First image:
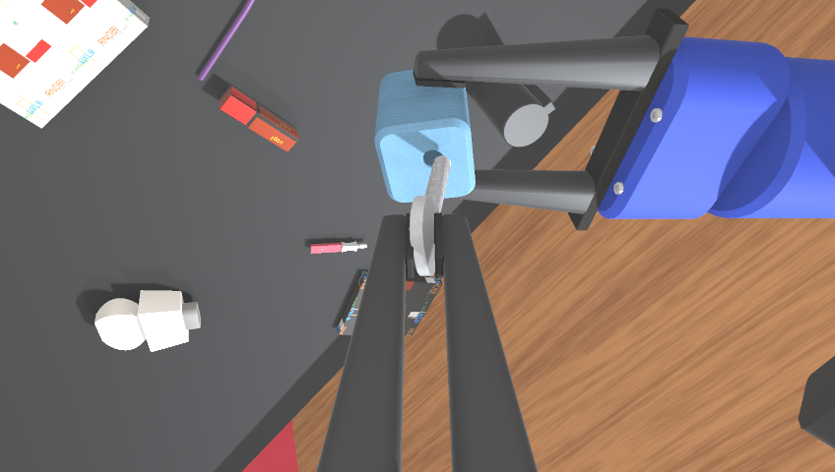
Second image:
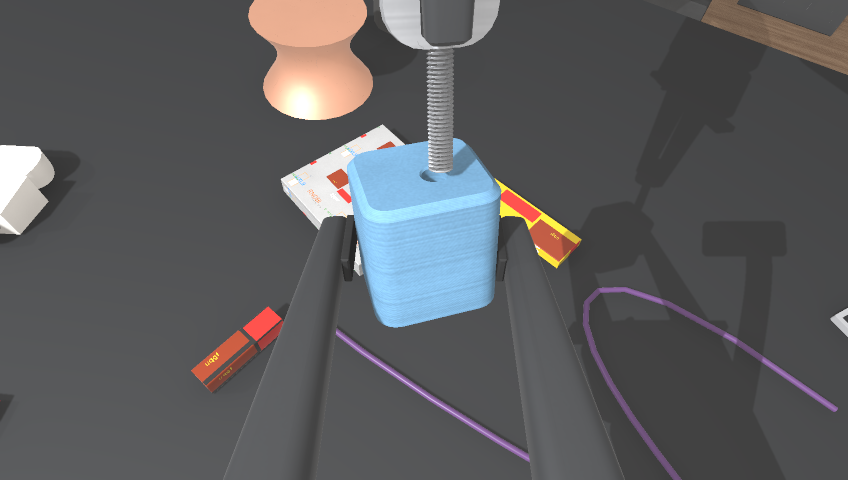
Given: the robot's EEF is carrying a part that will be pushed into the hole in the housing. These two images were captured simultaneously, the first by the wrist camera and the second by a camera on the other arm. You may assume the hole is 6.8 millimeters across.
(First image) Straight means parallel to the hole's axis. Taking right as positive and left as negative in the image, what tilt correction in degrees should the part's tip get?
-10°
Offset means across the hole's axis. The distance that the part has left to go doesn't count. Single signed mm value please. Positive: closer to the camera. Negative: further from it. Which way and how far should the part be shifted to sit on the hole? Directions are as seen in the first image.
-0.7
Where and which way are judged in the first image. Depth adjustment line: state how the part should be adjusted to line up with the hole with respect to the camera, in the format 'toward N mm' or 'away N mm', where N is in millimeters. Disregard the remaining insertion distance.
away 0.7 mm
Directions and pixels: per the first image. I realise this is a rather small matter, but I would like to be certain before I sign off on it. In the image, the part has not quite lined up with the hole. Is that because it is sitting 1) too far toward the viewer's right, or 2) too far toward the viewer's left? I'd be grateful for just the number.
1
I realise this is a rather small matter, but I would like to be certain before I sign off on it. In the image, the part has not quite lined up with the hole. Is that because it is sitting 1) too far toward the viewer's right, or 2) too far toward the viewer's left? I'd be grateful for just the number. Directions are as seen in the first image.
1
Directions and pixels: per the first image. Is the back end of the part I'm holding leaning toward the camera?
Yes.
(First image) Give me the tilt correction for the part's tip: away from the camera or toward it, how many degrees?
Toward the camera, 3°
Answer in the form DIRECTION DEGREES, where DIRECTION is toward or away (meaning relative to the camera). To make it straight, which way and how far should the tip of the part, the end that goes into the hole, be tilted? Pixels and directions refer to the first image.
toward 3
